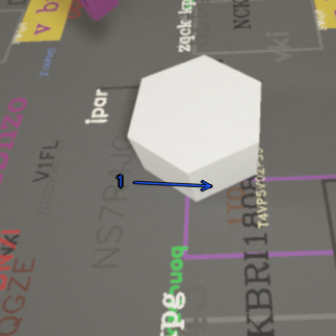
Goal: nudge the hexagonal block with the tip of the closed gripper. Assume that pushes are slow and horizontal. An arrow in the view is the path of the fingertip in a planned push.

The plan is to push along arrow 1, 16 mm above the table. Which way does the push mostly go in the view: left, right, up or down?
right

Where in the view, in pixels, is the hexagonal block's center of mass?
(200, 127)

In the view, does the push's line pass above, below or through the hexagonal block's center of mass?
Below it

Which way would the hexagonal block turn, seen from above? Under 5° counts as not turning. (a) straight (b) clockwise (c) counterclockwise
c
